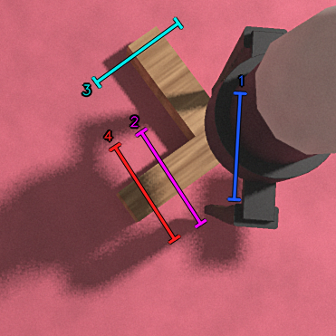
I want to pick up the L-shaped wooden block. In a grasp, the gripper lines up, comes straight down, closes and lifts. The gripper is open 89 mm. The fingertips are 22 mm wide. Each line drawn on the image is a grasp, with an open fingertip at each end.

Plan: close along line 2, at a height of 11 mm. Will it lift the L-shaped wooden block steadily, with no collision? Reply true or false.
true
